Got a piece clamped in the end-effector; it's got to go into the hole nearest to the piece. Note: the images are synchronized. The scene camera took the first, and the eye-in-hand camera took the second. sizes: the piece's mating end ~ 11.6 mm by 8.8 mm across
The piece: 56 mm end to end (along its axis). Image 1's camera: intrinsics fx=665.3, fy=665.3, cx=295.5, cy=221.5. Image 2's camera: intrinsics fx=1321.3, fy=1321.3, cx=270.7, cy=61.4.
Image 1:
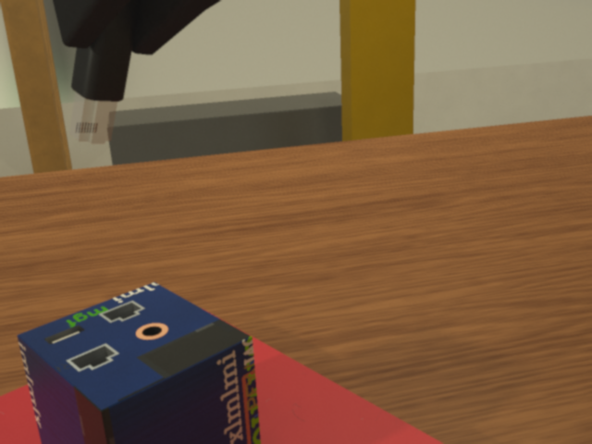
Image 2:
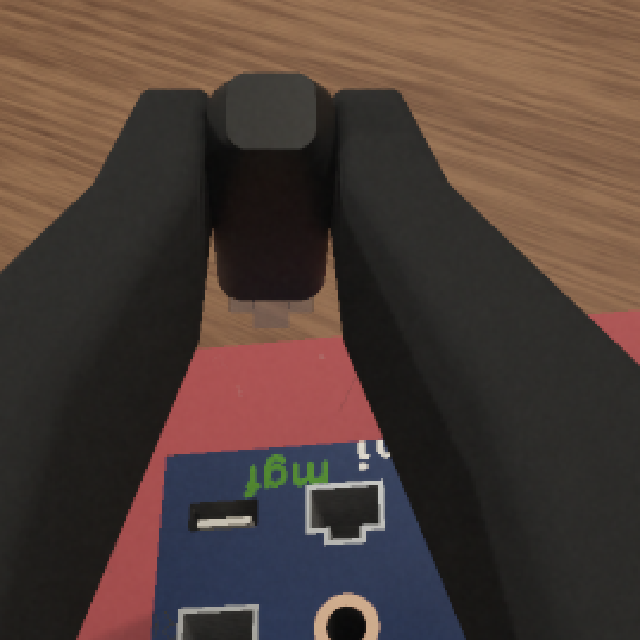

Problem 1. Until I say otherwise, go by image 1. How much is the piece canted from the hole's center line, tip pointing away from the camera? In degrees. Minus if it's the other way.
8
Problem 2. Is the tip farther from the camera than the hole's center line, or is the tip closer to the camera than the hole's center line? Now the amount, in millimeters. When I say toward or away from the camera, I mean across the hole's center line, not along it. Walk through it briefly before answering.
Image 1: tip at [90, 137], hole at [121, 311]
Image 2: tip at [271, 291], hole at [344, 506]
Let g be the gap along the axis, d the offset away from image 1's camera, and s the offset to the right in image 1
s ≈ -1.4 mm
In image 1 it looks 58.4 mm out along the axis: 0.89 g + 0.45 d = 58.4
In image 2 it looks 1.0 mm across the axis (right is positive): 0.69 d + 0.72 s = 1.0
Solving: g = 64.1 mm, d = 2.9 mm
=> 2.9 mm farther
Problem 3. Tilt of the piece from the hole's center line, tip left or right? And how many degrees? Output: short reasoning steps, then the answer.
Tip at [90, 137]
30 mm back along its center line: [104, 48]
If it were straight, that would be at [75, 44]
The difference has a component of 27.9 px right
At about 3.29 px/mm, that's 27.9 / 3.29 = 8.5 mm
Its top leans asin(8.5 / 30) = 16° that way, so its tip points left
=> 16° left
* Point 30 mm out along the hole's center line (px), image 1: [109, 235]
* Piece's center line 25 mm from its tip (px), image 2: [271, 223]
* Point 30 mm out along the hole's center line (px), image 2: [314, 425]
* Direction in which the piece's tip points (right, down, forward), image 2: [0.00, 0.49, 0.87]
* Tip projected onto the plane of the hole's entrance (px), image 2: [344, 490]
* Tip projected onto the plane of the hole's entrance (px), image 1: [117, 308]
